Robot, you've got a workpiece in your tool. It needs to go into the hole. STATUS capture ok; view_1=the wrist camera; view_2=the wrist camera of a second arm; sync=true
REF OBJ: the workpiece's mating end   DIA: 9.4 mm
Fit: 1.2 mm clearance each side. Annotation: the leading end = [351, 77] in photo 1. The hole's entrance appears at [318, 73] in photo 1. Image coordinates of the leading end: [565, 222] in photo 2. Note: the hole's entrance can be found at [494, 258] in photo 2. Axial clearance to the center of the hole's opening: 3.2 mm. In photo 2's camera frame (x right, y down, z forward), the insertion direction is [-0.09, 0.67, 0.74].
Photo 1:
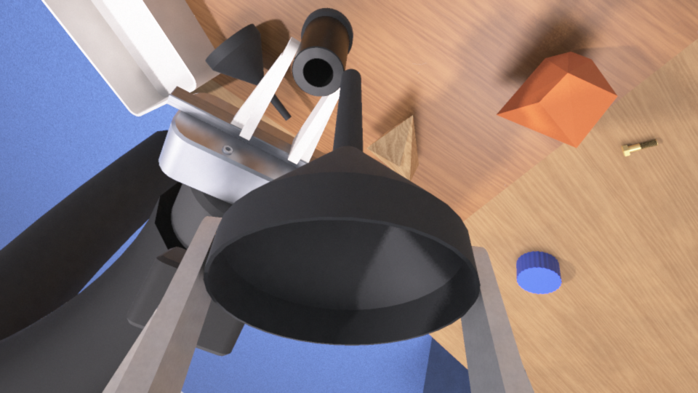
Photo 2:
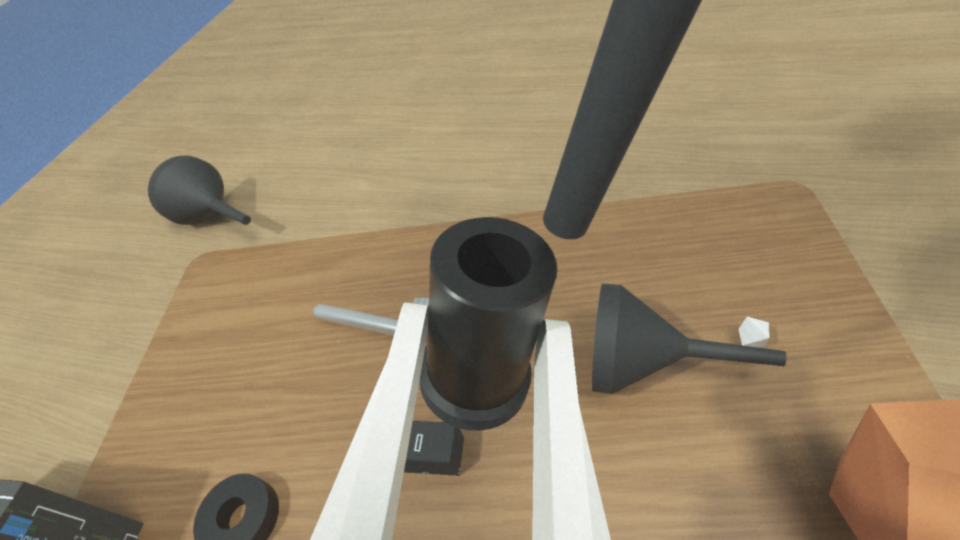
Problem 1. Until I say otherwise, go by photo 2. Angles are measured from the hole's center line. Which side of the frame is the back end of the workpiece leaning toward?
Right
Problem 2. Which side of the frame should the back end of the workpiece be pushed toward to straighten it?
Left
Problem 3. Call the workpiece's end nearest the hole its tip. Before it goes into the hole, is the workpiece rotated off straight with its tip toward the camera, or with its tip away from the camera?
It's rotated with its tip away from the camera.
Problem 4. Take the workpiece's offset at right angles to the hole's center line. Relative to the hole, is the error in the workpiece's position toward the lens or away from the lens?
Away from the lens
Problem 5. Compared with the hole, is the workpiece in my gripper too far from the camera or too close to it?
It's too far from the camera.
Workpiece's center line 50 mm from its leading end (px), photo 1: [347, 171]
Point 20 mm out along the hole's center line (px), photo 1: [311, 99]
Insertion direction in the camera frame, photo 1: [0.06, -0.70, 0.71]
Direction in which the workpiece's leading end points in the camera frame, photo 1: [0.03, -0.75, 0.66]
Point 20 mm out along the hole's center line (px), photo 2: [512, 153]
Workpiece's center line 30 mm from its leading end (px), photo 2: [637, 46]
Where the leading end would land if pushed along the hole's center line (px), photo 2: [560, 236]
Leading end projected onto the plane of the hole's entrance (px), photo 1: [351, 74]
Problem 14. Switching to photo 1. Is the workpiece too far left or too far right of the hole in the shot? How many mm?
Right, 12.7 mm
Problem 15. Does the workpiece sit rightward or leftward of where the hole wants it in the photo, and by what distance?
Rightward, 12.7 mm
